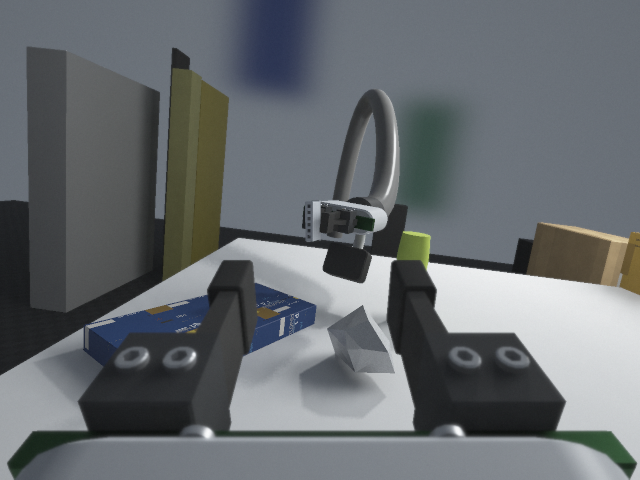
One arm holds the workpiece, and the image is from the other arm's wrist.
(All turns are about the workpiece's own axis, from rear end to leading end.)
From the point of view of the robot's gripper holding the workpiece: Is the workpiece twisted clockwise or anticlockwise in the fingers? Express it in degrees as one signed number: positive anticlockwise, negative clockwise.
-8.4

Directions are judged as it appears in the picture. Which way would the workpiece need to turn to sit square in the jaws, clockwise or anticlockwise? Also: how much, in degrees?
Clockwise, 8.4°

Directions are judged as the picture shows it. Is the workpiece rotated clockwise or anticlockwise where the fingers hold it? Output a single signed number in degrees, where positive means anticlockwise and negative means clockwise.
8.4
